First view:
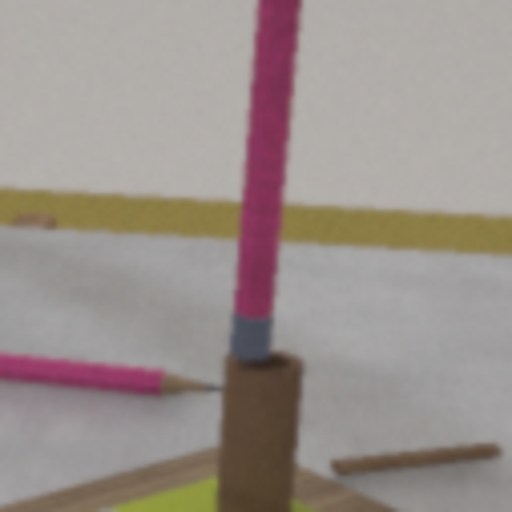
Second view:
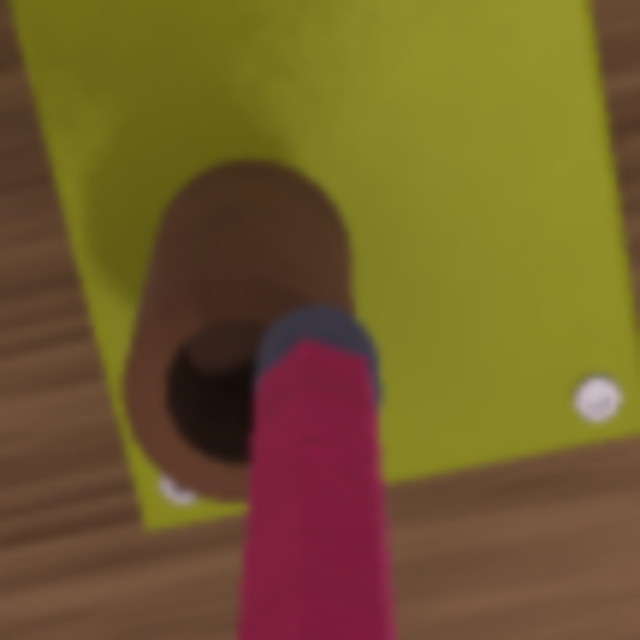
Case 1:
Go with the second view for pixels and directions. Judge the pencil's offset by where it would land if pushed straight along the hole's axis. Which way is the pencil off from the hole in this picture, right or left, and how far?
Right, 6.8 mm
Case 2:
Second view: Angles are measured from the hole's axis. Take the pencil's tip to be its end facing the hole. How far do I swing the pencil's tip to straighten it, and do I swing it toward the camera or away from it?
2°, toward the camera
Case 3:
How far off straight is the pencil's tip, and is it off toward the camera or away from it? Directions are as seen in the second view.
2°, away from the camera
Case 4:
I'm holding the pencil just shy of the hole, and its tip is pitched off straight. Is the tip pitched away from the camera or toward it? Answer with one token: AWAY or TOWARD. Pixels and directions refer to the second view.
AWAY
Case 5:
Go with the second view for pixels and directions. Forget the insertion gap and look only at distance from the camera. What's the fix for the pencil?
Move it away from the camera.
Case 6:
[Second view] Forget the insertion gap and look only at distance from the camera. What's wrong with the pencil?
Too close to the camera.
